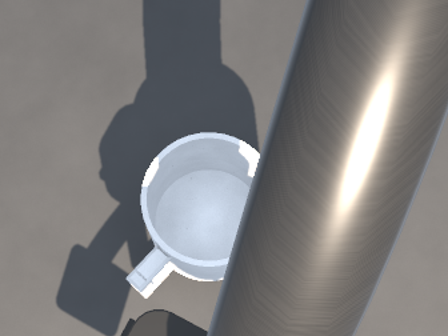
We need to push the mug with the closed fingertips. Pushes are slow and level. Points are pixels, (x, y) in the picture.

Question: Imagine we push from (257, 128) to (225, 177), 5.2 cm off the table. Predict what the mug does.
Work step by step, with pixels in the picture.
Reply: In the picture, it goes mostly down.
The center of mass is at (202, 220).
The push's line passes through the center of mass.
Pushing down, through the center of mass, slides it with almost no turn.
Answer: It slides along with almost no turn.
